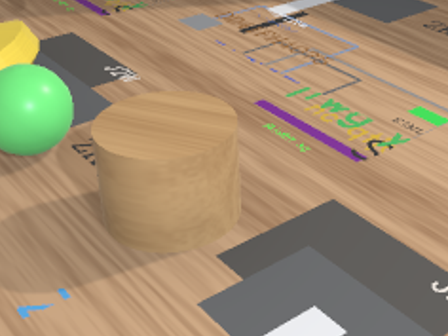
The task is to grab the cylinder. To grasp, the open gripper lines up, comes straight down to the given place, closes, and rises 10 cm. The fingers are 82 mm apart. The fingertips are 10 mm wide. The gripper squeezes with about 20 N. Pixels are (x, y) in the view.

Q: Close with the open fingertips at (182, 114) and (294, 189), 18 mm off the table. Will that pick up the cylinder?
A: No.
